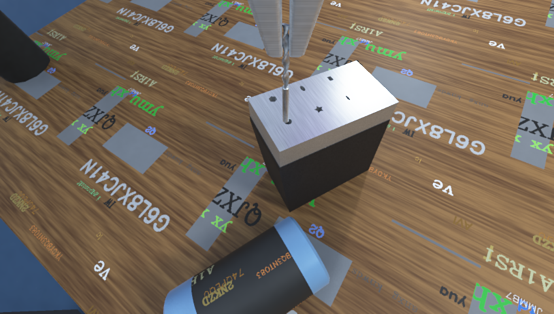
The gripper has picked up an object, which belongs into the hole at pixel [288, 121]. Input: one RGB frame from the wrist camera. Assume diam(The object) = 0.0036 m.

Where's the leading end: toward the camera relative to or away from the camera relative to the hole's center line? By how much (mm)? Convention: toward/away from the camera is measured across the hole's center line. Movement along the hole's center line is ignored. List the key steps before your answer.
Leading end at (285, 120), hole at (288, 121)
Gap along the axis ≈ 12.1 mm
Pushed straight in, it lands at (285, 133)
Its miss has a component of 12.7 px toward the camera
Scale that way ≈ 1.25 px/mm
Offset = 12.7 / 1.25 = 10.2 mm
So: toward, 10.2 mm
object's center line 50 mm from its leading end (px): (285, 38)
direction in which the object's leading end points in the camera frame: [0.00, 0.55, 0.84]
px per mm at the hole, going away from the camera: 1.2
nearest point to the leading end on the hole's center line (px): (288, 107)
